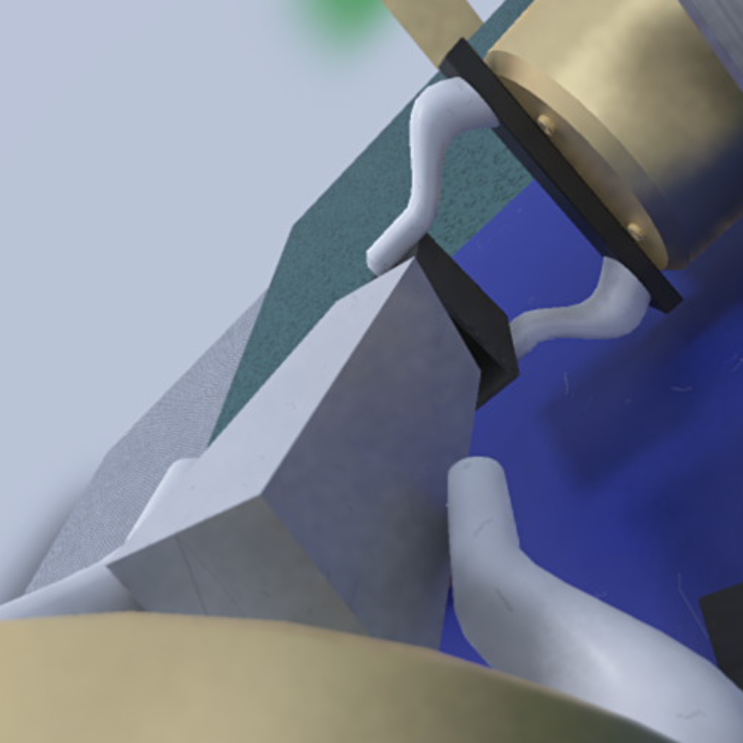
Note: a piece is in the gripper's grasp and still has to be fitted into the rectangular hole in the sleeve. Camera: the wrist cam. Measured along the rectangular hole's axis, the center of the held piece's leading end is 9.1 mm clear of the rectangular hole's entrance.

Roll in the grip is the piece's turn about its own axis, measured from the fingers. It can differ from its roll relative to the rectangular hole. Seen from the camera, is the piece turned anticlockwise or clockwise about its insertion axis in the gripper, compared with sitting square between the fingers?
Anticlockwise
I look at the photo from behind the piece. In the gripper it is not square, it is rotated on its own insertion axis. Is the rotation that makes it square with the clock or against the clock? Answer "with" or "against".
with
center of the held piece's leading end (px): (409, 336)
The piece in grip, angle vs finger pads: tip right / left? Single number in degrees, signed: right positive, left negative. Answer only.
+9
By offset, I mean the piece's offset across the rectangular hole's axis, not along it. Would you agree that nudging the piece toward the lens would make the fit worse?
Yes
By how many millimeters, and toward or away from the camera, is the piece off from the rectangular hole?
9.5 mm toward the camera.
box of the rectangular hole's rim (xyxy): [342, 279, 511, 434]
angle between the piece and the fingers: 9°
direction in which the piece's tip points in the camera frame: [0.17, -0.46, 0.87]
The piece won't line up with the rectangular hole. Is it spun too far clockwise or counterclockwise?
It's spun 14° too far clockwise.
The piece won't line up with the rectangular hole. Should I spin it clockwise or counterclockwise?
Spin it 14° counterclockwise.
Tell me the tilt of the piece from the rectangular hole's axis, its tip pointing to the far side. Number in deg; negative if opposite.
+1
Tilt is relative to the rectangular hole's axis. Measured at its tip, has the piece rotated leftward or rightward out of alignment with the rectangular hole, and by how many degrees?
Rightward, 6°
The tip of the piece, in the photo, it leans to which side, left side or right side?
right
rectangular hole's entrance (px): (426, 361)
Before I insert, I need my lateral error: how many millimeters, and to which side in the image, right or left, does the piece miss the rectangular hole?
4.8 mm, left
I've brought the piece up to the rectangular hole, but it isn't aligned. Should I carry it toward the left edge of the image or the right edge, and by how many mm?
The right edge, 4.8 mm
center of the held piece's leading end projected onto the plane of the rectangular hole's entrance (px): (411, 322)
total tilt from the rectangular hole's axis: 6°
